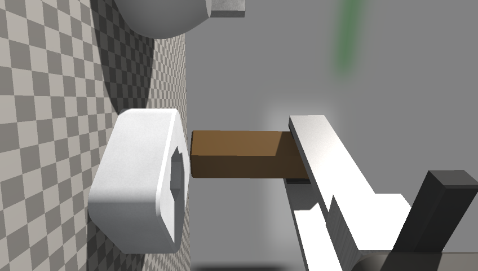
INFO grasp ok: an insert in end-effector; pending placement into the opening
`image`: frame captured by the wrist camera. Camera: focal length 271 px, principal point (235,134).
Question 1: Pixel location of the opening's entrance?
(176,174)

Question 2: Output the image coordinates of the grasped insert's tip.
(193,153)

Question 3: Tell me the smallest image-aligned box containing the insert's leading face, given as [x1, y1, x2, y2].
[189, 132, 195, 175]

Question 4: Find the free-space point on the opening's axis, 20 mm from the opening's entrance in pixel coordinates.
(208,174)

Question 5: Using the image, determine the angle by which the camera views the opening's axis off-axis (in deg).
78 degrees

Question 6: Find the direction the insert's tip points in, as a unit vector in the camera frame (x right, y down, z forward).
[-1.00, -0.01, -0.03]

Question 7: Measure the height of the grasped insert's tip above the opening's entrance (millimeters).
8.9 mm

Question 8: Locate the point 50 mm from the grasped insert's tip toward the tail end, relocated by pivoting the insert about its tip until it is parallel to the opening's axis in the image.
(268,152)

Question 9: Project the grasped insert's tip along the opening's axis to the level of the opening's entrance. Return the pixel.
(179,153)

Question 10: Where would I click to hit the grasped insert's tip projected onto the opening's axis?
(190,174)

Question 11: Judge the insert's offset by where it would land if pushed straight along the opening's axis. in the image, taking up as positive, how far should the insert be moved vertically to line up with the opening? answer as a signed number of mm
-13.4 mm

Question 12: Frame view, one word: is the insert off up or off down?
up

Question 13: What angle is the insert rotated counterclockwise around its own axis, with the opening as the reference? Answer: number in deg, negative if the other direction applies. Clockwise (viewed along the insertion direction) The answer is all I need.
-19

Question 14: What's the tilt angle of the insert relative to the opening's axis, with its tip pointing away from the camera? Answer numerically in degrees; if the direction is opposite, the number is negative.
-1

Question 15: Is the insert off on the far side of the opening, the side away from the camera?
Yes

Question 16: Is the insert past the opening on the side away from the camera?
Yes

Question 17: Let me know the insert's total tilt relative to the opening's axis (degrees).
1 degree
